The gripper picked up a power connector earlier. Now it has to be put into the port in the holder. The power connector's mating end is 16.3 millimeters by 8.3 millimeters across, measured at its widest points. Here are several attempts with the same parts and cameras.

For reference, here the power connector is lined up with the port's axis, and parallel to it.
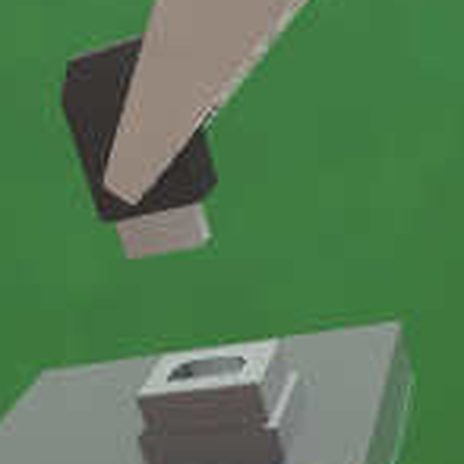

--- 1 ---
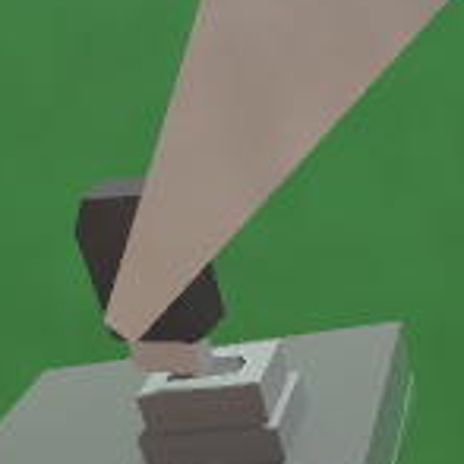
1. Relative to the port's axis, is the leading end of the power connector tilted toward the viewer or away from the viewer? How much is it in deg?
away, 6 degrees

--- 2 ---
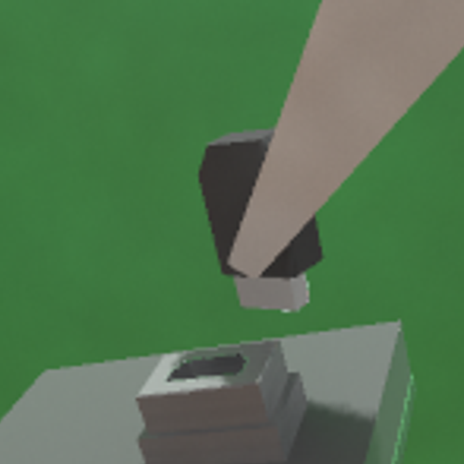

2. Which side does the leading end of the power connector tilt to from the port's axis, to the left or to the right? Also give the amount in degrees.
left, 2 degrees

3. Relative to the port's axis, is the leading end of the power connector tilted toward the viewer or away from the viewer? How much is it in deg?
0 degrees
